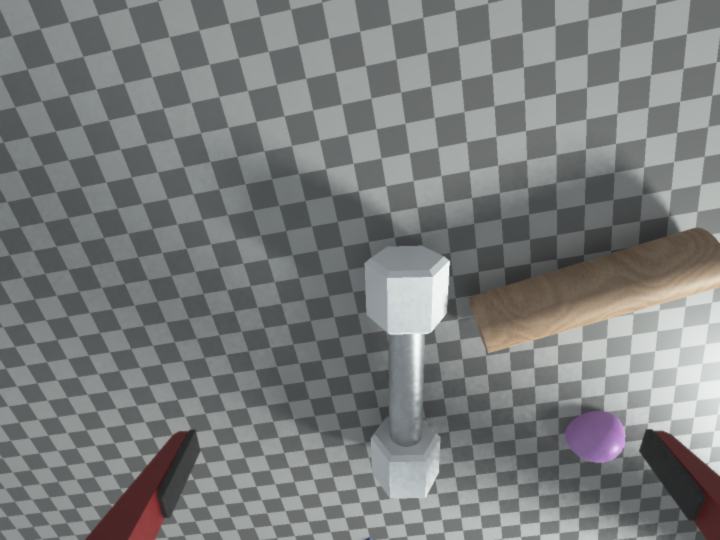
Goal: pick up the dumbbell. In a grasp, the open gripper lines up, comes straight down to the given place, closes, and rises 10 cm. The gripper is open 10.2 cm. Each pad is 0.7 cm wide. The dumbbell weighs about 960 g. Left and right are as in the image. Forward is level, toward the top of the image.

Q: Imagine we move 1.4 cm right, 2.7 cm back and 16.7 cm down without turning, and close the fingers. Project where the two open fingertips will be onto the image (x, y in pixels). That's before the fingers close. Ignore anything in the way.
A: [326, 264] and [495, 262]

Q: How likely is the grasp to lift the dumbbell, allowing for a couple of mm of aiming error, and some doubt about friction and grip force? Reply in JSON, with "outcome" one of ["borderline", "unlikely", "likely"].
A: {"outcome": "unlikely"}

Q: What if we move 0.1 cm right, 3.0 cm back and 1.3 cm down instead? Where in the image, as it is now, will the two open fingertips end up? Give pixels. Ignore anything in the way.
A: [233, 483] and [591, 484]

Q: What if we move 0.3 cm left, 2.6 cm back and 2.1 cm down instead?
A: [228, 451] and [569, 452]

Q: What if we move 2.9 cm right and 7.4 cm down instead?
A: [340, 294] and [606, 292]
